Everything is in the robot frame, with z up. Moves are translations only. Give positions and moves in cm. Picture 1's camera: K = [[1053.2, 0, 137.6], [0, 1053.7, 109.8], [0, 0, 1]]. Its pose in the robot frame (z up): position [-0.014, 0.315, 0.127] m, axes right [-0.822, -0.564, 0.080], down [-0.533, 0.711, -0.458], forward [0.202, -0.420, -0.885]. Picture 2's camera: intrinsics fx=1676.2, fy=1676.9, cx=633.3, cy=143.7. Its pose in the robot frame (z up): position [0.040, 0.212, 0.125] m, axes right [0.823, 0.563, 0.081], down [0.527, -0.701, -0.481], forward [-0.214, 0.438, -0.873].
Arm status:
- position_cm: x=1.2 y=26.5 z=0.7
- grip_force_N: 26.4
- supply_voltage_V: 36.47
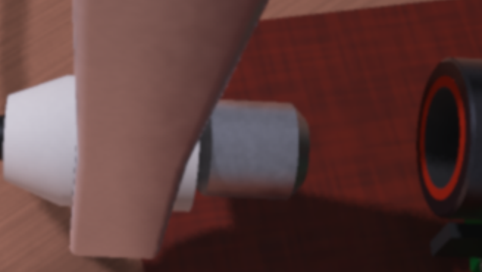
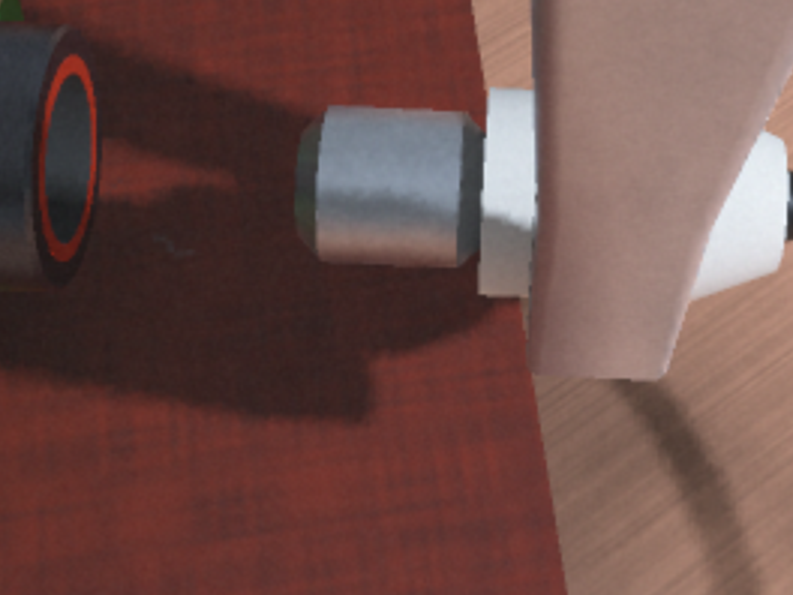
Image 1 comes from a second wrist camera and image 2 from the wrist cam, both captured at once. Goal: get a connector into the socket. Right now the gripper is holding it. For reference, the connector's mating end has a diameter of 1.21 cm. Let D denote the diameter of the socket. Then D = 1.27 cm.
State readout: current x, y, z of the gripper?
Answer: x=1.2 y=26.5 z=0.7
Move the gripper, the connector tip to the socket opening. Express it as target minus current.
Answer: x=-1.3 y=-1.0 z=0.4
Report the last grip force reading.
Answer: 26.4 N
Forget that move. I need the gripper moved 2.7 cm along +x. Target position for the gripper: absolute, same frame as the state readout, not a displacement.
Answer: x=3.9 y=26.5 z=0.7
